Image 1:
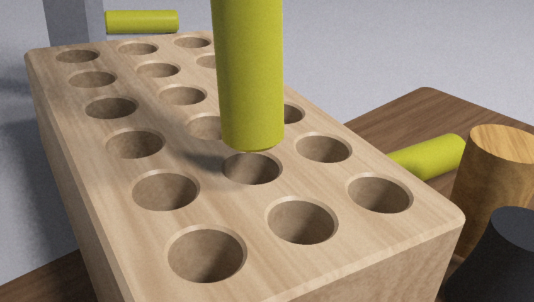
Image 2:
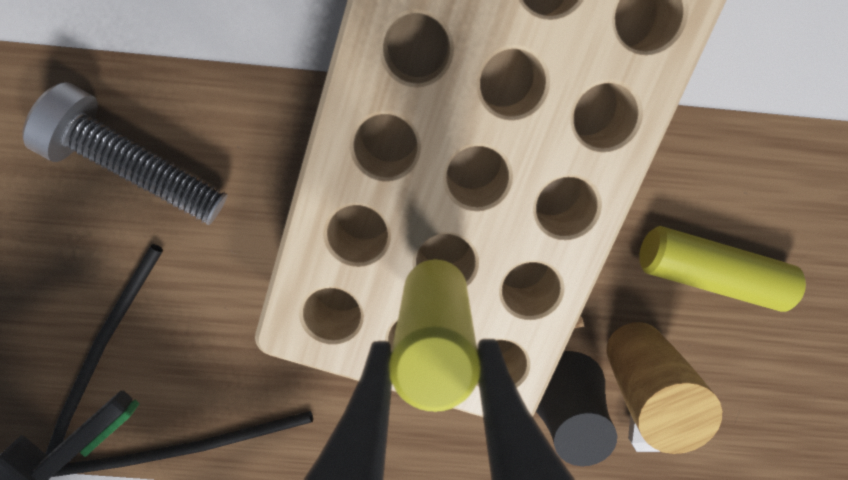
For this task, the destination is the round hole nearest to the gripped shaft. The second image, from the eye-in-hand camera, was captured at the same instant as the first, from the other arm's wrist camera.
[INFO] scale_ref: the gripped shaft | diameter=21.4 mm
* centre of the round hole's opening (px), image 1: [250, 165]
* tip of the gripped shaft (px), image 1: [253, 140]
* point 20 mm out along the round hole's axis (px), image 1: [253, 117]
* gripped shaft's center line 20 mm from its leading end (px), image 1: [250, 85]
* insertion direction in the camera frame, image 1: [-0.07, 0.85, 0.53]
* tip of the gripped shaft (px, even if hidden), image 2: [435, 288]
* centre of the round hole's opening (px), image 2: [445, 263]
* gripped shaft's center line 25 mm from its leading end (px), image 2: [435, 312]
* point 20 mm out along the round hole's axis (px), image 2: [447, 285]
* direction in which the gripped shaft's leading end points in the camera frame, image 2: [0.01, -0.22, 0.98]
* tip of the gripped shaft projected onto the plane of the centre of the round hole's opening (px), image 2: [434, 273]
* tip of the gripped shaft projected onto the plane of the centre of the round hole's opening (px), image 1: [251, 174]
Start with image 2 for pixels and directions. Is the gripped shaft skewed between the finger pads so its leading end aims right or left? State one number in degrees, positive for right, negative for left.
0.7
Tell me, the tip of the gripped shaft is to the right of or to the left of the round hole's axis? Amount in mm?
left, 4 mm
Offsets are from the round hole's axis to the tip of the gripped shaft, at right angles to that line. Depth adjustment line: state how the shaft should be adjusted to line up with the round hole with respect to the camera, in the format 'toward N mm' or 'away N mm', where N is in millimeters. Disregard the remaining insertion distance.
toward 3 mm
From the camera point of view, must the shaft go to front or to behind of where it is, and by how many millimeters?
To front, 3 mm
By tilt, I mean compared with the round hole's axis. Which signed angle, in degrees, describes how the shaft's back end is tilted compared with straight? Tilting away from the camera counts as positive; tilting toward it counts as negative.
-7.1°
